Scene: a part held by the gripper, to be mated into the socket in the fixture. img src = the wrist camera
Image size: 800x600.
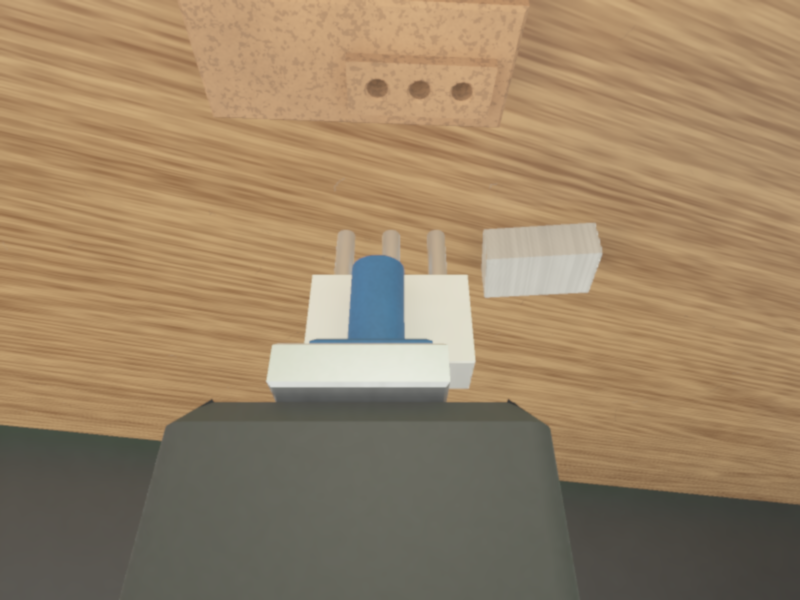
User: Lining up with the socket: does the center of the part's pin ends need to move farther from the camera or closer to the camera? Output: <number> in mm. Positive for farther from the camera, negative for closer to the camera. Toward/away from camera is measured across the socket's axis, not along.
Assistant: -16
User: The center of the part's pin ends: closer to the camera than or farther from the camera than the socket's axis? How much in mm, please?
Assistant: Farther, 16 mm
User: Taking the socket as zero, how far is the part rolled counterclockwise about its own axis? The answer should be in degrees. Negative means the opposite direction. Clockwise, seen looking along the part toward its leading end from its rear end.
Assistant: 2
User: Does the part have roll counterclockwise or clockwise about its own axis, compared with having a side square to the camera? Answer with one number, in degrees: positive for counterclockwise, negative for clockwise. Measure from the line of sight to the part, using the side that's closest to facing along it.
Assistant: 1
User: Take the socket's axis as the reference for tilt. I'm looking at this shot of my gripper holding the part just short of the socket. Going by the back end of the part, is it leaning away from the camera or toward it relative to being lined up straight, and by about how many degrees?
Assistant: Toward the camera, 3°
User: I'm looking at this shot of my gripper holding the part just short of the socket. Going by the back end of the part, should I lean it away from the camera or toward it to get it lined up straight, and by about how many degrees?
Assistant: Away from the camera, 3°
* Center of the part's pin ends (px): (391, 235)
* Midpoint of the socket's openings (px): (419, 91)
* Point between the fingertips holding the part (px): (380, 298)
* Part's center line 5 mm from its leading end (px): (390, 249)
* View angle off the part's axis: 48 deg
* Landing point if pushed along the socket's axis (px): (392, 137)
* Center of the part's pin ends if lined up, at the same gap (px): (422, 192)
